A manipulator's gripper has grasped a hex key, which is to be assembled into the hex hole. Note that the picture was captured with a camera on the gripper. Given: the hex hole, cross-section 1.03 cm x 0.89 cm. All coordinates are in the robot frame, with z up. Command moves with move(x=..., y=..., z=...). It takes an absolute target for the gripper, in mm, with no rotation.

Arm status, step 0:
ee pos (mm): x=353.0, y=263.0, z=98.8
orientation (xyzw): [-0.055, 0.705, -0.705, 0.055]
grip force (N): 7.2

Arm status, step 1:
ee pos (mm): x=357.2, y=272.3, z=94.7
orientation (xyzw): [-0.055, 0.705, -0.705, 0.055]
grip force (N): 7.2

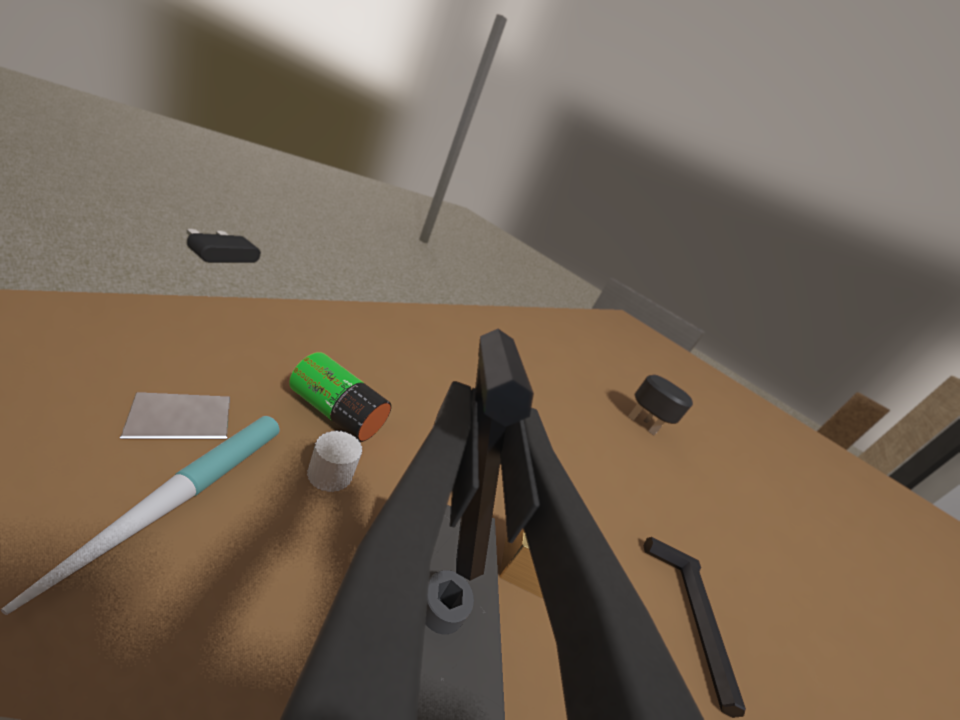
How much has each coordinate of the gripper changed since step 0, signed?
x=4.2, y=9.3, z=-4.1
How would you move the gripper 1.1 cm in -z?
move(x=357.2, y=272.3, z=83.7)
